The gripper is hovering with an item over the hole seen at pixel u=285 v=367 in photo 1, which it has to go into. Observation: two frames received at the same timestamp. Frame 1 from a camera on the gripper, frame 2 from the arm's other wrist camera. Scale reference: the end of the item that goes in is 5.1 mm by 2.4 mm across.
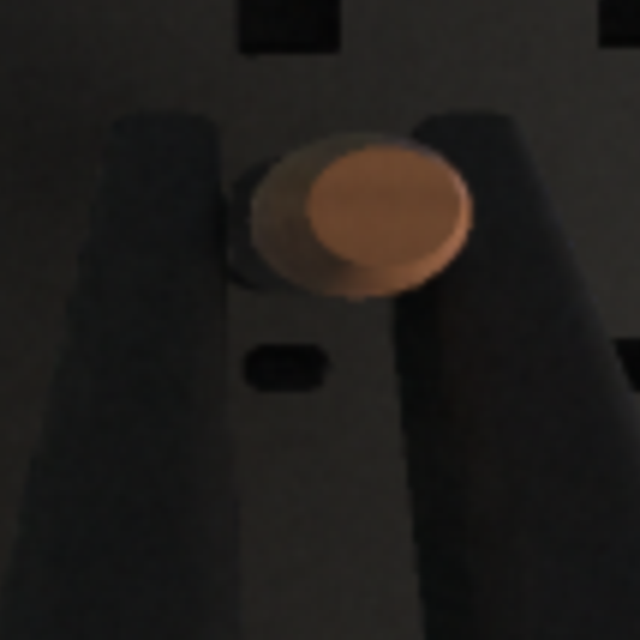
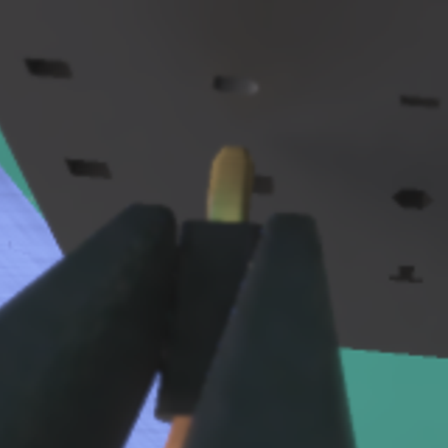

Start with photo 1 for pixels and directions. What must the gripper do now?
Tilt the item's rear end 3° right and 9° down in the image, pivoting on its tip. Shift the item 9 mm down in the image. Then guide it straight in.

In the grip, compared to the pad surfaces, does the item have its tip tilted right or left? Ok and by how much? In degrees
1° right
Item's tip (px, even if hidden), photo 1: (292, 237)
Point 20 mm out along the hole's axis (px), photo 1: (325, 437)
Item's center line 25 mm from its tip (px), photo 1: (320, 228)
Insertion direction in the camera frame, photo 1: [-0.04, -0.15, 0.99]
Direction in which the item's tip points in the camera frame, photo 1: [0.02, 0.01, 1.00]
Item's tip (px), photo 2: (235, 149)
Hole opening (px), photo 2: (233, 85)
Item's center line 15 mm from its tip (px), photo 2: (220, 268)
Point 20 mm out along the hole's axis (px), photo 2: (197, 235)
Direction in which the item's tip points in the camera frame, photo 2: [0.04, -0.89, 0.46]
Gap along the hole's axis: 3 mm
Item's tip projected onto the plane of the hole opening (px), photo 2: (240, 127)
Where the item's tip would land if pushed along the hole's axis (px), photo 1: (286, 229)

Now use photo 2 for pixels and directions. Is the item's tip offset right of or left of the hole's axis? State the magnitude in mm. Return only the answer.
2 mm right

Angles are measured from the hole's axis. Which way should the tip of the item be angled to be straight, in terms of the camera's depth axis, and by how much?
Away from the camera, 8°
